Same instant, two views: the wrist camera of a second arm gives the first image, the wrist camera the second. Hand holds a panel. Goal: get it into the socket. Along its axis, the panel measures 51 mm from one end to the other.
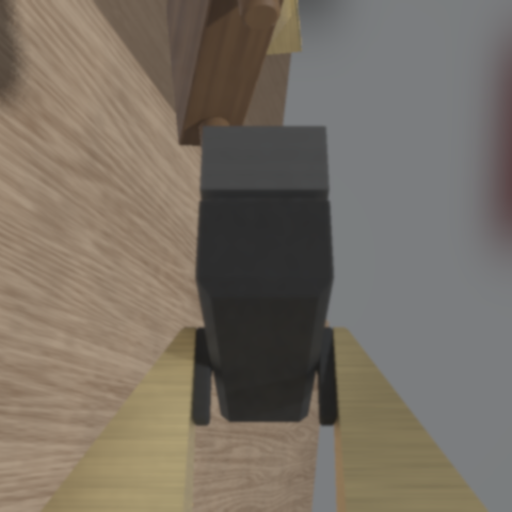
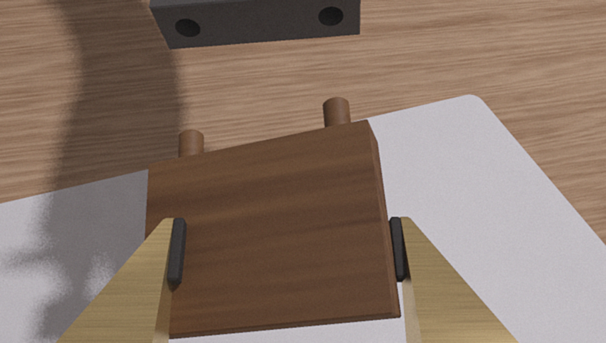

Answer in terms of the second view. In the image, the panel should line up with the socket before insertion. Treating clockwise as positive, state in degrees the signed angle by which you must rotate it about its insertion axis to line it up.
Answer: +13°

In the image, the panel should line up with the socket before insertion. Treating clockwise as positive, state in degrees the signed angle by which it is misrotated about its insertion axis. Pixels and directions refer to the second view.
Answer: -13°

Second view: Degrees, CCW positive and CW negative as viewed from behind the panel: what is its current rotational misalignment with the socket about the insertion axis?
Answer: 13°

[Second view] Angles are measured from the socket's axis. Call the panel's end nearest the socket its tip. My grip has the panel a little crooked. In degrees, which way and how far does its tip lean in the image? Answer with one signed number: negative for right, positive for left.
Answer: 4°

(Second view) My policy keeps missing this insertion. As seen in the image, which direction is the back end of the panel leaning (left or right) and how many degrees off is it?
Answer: Right, 4 degrees

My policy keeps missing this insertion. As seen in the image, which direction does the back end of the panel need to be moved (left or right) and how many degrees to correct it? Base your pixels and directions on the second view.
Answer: Left, 4 degrees

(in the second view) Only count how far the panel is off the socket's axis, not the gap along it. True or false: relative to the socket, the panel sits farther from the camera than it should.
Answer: True

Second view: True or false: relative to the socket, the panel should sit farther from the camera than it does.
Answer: False

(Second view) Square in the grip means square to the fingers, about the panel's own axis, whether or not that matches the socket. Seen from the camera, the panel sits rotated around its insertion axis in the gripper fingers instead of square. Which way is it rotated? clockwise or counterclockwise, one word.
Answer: counterclockwise

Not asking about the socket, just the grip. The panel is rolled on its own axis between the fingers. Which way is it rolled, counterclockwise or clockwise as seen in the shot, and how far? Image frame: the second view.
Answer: Counterclockwise, 20°

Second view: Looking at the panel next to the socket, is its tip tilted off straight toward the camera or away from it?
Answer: Its tip is tilted off toward the camera.

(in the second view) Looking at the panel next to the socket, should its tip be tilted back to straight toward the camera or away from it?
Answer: Its tip should be tilted back away from the camera.

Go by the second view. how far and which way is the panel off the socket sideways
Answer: 1 mm right

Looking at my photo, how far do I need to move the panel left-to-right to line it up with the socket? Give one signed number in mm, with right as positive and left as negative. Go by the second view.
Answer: -1 mm
